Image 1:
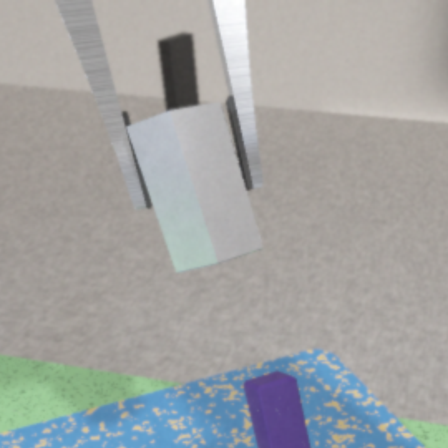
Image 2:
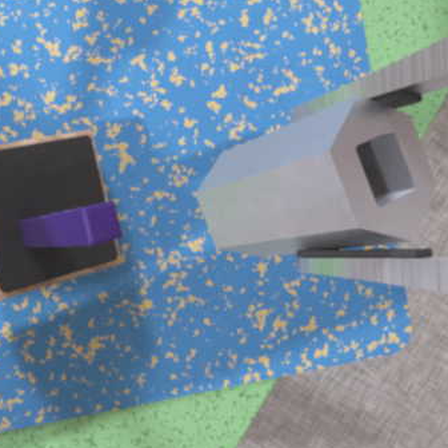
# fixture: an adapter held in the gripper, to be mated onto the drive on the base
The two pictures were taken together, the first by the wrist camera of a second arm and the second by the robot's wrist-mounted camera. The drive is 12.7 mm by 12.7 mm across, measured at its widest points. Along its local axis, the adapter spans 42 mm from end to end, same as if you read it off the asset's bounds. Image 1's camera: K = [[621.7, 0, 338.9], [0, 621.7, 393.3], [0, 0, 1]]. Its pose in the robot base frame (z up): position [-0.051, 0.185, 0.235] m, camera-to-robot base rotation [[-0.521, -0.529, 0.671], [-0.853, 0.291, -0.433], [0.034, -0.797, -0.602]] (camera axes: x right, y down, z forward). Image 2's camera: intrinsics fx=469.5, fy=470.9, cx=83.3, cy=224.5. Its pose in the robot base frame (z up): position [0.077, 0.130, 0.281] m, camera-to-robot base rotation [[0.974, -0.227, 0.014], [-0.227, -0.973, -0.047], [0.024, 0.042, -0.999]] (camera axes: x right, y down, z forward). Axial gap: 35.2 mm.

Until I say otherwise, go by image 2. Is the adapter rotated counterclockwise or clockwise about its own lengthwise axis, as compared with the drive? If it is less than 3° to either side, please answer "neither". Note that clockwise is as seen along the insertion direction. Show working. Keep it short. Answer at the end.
Across its leading end, its midline runs from [222, 156] to [259, 253]
Matched to the drive, that would run from [226, 155] to [255, 255]
So it's rolled about 7° counterclockwise
So: counterclockwise
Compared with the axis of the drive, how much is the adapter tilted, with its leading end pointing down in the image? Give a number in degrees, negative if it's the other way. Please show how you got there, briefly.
Leading end at [240, 205]
30 mm back along its center line: [332, 181]
If it were straight, that would be at [336, 193]
The difference has a component of 11.7 px up in the image
At about 4.45 px/mm, that's 11.7 / 4.45 = 2.6 mm
Its tail end leans asin(2.6 / 30) = 5° that way, so its leading end points down in the image
So: 5
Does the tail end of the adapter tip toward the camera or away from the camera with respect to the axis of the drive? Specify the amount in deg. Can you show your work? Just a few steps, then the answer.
If it were straight, the adapter would be seen about 43° from end-on
It's seen about 43° from end-on
Its tail end leans 43 - 43 = 0°
So: 0°
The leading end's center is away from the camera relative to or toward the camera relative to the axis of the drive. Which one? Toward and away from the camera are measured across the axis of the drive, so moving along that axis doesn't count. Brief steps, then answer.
Image 2: leading end at [240, 205], drive at [103, 222]
Image 1: leading end at [221, 258], drive at [268, 377]
Let g be the gap along the axis, d the offset away from image 2's camera, and s the offset downward in image 2
s ≈ -0.1 mm
In image 2 it looks 39.2 mm out along the axis: 0.46 g + 0.89 d = 39.2
In image 1 it looks 40.2 mm out along the axis: 0.97 g + 0.23 d + 0.06 s = 40.2
Solving: g = 35.3 mm, d = 25.8 mm
So: away
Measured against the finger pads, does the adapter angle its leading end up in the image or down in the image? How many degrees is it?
5° down
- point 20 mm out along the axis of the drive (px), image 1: [253, 311]
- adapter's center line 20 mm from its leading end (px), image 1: [201, 194]
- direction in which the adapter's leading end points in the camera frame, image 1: [0.25, 0.91, 0.33]
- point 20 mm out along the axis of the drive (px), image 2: [134, 218]
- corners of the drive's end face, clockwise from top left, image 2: [85, 210], [113, 203], [120, 234], [93, 242]
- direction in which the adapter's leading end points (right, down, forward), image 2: [-0.39, 0.14, 0.91]
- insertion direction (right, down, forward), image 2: [-0.41, 0.05, 0.91]
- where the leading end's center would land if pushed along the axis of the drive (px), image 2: [168, 214]
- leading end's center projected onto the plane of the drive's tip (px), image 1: [245, 364]
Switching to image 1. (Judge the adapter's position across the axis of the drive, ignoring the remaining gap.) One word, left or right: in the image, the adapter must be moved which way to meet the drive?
right
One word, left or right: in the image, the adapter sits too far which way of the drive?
left
